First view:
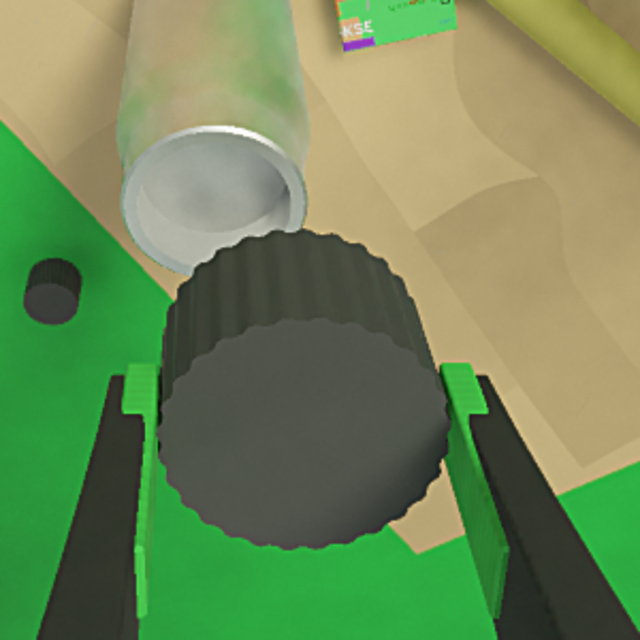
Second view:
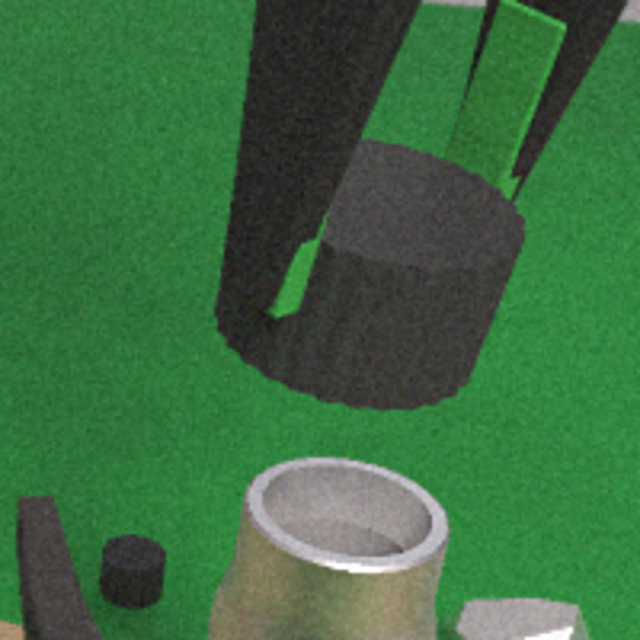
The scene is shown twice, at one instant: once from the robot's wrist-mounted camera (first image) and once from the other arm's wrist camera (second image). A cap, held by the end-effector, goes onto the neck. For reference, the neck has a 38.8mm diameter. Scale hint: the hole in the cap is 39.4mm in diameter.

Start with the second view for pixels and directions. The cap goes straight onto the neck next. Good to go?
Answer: No. Tilt the cap's tail end 6° left and 4° to the far side, pivoting on its leading end. Move the cap 6.6 mm right and 11.2 mm to the far side. Then guide it straight on.
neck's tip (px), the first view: (214, 208)
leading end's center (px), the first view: (290, 340)
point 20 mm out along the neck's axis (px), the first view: (214, 269)
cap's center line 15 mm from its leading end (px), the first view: (297, 395)
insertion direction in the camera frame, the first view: [0.00, -0.55, 0.84]
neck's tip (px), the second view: (346, 508)
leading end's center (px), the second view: (342, 334)
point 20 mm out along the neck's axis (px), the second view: (365, 418)
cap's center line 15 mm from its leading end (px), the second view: (366, 257)
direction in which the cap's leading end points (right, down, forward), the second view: [-0.11, 0.78, 0.62]
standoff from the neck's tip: 41.1 mm
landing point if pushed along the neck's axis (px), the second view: (304, 533)
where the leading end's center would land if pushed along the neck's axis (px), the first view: (277, 203)
